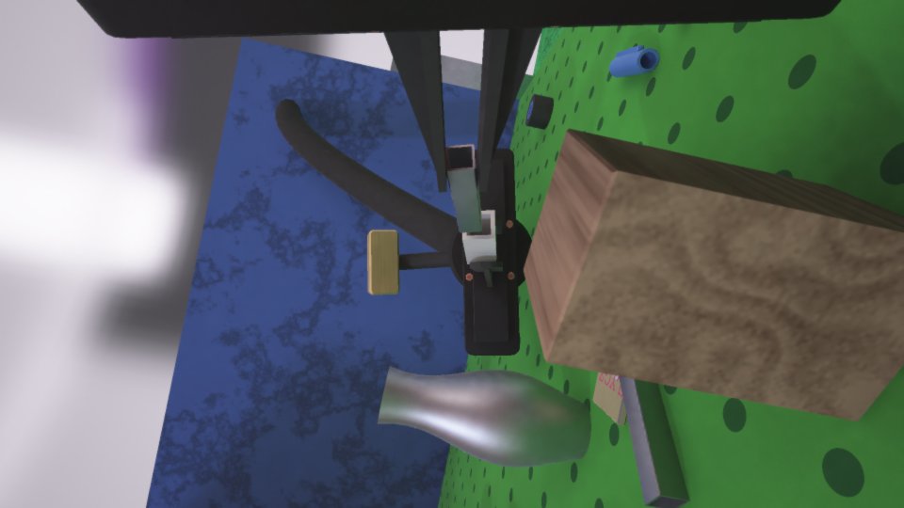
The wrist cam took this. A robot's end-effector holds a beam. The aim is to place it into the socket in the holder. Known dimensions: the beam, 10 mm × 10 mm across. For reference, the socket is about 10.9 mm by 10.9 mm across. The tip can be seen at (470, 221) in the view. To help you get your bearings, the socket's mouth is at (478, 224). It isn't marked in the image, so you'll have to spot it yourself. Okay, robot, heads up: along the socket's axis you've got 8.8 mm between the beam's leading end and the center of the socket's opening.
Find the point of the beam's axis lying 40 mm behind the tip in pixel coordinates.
(462, 172)
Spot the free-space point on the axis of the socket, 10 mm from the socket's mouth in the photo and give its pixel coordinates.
(477, 213)
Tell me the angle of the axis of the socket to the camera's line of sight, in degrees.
29 degrees
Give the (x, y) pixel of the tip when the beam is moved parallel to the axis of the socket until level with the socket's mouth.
(471, 231)
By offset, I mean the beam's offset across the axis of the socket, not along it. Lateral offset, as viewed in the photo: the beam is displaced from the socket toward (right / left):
Left
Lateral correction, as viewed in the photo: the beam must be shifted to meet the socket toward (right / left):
Right
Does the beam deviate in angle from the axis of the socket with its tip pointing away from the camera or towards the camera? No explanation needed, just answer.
Away
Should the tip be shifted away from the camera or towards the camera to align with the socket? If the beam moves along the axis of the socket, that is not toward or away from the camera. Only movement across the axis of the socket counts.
Away
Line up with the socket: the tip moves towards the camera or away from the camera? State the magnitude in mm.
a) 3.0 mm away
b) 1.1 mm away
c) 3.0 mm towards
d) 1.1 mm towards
a
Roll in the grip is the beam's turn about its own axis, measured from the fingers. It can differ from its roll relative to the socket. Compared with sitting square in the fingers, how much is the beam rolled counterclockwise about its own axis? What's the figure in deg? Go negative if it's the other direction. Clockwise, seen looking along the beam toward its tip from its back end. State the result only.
0
